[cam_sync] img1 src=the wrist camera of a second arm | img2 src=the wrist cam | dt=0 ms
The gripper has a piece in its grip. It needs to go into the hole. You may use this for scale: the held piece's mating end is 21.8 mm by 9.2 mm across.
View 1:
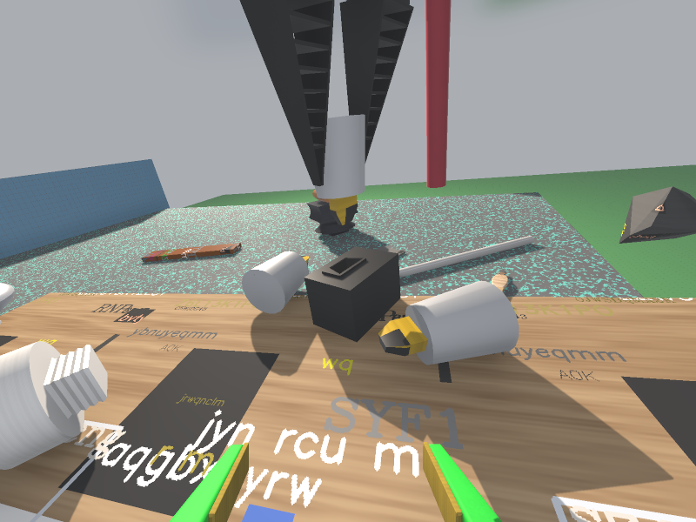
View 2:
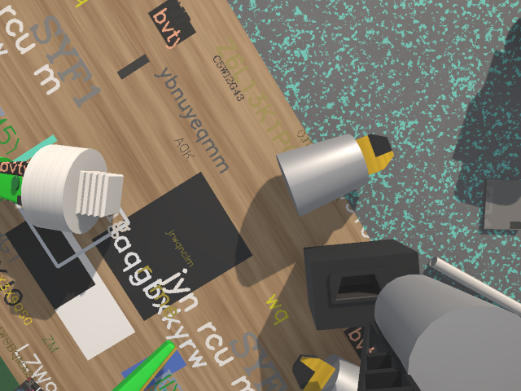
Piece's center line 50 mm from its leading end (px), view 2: (451, 348)
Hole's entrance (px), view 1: (344, 264)

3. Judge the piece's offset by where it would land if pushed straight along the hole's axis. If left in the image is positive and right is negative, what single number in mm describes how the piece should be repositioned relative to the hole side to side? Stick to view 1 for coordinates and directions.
+4 mm

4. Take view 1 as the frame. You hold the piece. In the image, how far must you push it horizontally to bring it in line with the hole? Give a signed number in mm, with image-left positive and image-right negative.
+4 mm
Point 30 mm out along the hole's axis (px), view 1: (339, 222)
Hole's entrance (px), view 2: (358, 286)

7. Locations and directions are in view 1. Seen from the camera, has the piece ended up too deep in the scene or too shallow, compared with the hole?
Too deep

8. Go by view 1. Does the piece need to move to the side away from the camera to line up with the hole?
No
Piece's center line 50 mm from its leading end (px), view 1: (335, 145)
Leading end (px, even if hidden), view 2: (395, 294)
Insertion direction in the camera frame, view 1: [0.13, 0.91, 0.40]
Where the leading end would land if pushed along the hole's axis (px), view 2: (377, 277)
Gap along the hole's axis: 26 mm
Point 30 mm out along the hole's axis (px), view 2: (376, 308)
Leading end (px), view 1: (344, 222)
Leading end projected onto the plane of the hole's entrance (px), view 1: (348, 257)

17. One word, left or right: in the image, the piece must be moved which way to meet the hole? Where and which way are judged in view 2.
left

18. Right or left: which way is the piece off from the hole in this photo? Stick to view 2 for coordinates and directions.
It's off to the right.
